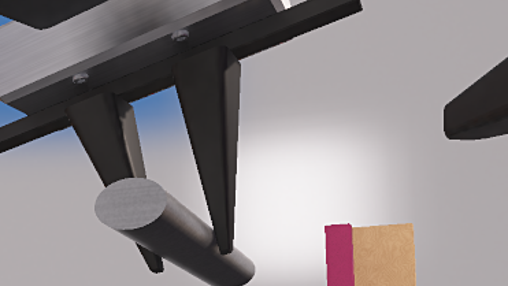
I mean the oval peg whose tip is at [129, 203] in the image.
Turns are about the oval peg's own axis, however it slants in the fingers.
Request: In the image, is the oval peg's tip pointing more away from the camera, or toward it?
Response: toward
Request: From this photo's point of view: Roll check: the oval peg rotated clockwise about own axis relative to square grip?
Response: yes
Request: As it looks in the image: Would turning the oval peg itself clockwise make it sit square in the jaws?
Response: no
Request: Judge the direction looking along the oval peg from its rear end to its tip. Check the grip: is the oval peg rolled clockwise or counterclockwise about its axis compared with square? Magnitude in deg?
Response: 12° counterclockwise
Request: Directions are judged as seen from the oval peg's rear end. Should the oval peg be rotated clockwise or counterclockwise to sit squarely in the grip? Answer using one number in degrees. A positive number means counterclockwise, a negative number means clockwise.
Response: -12
